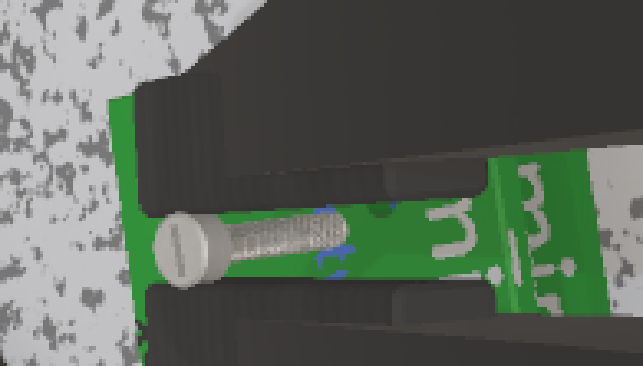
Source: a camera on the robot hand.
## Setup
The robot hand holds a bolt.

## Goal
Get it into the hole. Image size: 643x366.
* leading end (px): [334, 229]
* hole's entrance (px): [381, 198]
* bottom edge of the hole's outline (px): [382, 218]
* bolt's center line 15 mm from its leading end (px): [211, 246]
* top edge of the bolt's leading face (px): [332, 211]
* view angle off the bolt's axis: 39.3 degrees
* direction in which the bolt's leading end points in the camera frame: [0.68, -0.07, 0.73]
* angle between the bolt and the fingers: 68.6 degrees
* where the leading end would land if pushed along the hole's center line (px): [400, 224]

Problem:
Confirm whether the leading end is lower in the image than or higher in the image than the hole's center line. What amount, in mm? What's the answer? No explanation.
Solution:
lower, 2.3 mm

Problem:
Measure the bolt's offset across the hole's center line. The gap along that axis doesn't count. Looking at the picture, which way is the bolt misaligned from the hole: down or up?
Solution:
Down

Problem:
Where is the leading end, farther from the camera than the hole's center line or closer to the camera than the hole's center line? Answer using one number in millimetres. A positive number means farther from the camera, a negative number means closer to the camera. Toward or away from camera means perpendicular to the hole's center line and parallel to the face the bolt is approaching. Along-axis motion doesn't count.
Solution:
-1.9

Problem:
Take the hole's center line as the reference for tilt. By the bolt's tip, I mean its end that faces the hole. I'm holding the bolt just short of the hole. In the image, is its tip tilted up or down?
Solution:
Up

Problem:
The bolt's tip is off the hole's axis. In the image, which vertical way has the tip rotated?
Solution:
Up
